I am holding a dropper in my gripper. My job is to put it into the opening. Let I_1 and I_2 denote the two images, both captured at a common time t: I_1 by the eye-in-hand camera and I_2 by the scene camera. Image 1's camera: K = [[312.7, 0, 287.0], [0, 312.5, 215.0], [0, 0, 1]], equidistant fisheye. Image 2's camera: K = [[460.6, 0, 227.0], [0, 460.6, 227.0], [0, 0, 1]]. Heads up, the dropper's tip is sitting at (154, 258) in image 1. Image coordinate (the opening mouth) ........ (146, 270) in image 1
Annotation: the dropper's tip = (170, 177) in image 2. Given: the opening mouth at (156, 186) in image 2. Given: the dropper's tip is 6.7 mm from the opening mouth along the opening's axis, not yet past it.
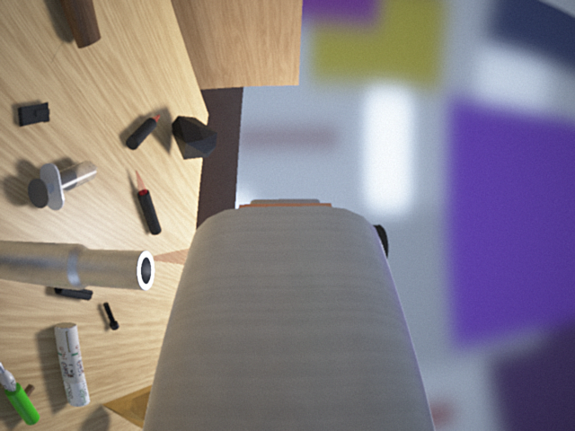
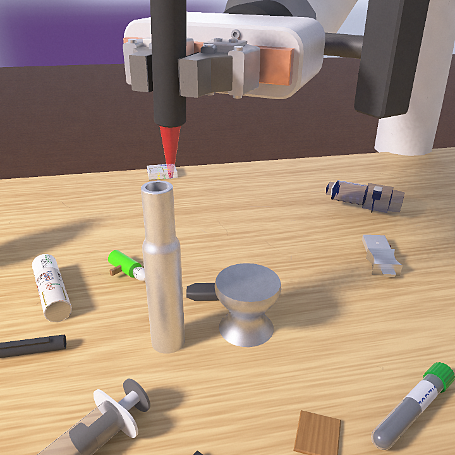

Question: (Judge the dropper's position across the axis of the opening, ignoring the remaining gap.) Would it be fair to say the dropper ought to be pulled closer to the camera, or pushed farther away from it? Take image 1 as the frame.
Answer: pushed
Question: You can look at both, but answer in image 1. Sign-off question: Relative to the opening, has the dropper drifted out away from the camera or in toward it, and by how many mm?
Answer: In toward the camera, 6.6 mm
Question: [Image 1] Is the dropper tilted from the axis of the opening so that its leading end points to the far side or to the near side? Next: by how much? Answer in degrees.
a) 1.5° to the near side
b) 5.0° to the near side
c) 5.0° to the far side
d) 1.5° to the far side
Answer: d
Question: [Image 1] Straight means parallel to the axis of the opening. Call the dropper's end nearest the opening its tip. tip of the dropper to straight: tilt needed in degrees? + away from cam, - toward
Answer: -1.5°
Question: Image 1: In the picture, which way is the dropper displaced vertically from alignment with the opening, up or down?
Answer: Up
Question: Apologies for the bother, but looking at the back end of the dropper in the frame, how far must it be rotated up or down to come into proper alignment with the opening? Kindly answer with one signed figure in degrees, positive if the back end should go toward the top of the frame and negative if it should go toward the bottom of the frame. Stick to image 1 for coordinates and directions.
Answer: -2.8°
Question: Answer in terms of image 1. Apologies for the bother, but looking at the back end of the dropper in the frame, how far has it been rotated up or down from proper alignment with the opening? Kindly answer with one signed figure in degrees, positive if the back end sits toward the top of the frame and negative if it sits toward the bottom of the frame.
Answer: +2.8°
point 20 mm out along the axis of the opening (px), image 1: (189, 272)
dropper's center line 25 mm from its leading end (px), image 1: (212, 255)
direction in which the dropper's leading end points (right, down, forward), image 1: [-1.00, 0.07, 0.01]
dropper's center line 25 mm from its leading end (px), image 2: (170, 132)
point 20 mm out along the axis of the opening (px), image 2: (154, 151)
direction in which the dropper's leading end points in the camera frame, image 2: [-0.05, 0.85, 0.53]
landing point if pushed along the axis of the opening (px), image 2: (171, 188)
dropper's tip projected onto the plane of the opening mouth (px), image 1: (139, 257)
